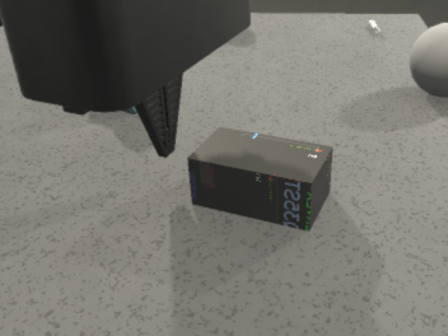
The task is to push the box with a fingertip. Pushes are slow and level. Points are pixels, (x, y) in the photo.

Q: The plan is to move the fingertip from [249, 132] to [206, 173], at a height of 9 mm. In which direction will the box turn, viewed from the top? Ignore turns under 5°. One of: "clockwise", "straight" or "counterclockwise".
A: counterclockwise
